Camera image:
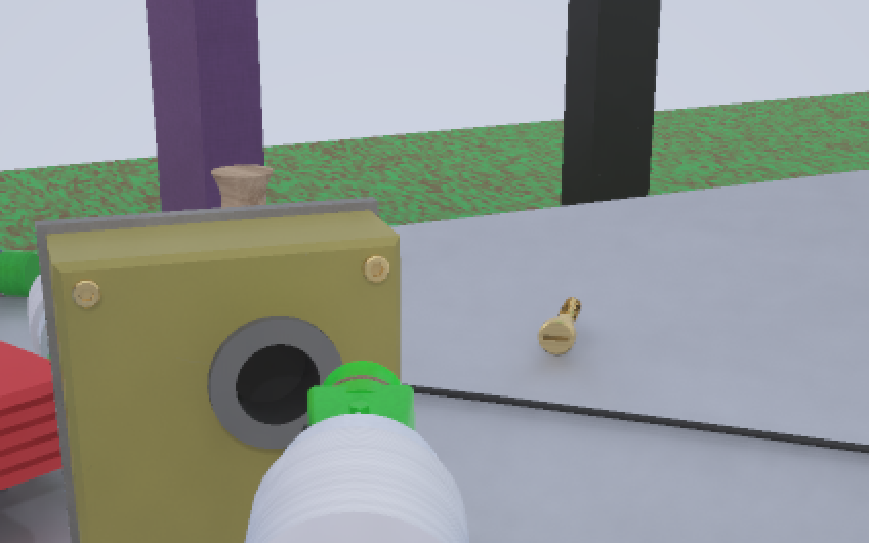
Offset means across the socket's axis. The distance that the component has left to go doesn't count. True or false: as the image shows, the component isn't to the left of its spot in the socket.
True
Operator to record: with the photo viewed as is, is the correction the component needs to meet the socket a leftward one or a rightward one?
Leftward
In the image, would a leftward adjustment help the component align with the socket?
Yes
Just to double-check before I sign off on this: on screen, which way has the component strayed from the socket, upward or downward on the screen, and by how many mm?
Upward, 5 mm
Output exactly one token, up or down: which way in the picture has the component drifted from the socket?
up
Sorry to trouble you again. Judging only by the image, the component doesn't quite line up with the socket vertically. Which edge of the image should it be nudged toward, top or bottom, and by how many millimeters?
Bottom, 5 mm
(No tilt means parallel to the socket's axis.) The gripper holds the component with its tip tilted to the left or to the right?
The tip is tilted to the right.
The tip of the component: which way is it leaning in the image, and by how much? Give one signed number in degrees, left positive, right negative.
-15°
